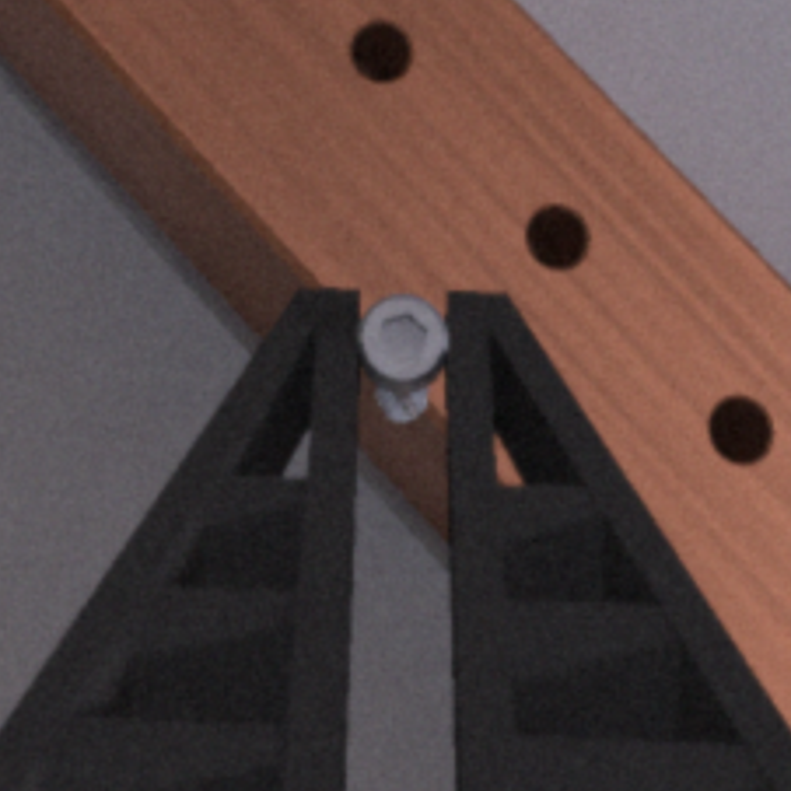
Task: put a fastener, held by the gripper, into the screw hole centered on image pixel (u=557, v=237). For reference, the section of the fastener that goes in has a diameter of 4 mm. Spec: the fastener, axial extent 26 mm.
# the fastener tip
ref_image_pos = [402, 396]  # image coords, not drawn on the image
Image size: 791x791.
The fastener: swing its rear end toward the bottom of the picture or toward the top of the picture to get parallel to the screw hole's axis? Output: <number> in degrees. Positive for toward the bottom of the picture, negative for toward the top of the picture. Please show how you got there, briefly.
Tip at [402, 396]
20 mm back along its center line: [402, 353]
If it were straight, that would be at [460, 379]
The difference has a component of 26.4 px toward the top of the picture
At about 14.76 px/mm, that's 26.4 / 14.76 = 1.8 mm
Its rear end leans asin(1.8 / 20) = 5° that way, so its tip points toward the bottom of the picture
Answer: 5

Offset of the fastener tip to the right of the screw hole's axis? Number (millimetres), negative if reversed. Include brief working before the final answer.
Tip at [402, 396], screw hole at [557, 237]
Gap along the axis ≈ 0.5 mm
Pushed straight in, it lands at [400, 397]
Its miss has a component of 163.1 px left
Scale that way ≈ 12.21 px/mm
Offset = 163.1 / 12.21 = 13.4 mm
Answer: -13.4

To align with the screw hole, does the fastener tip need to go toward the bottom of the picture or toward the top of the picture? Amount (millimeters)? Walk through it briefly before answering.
Tip at [402, 396], screw hole at [557, 237]
Gap along the axis ≈ 0.5 mm
Pushed straight in, it lands at [400, 397]
Its miss has a component of 162.4 px toward the bottom of the picture
Scale that way ≈ 12.82 px/mm
Offset = 162.4 / 12.82 = 12.7 mm
Answer: 12.7 mm up

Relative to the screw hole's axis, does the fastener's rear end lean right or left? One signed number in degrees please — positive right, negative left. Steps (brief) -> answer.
Tip at [402, 396]
20 mm back along its center line: [402, 353]
If it were straight, that would be at [460, 379]
The difference has a component of 55.4 px left
At about 13.99 px/mm, that's 55.4 / 13.99 = 4.0 mm
Its rear end leans asin(4.0 / 20) = 12° that way, so its tip points right
Answer: -12
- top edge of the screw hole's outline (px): [556, 206]
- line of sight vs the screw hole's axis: 17 deg
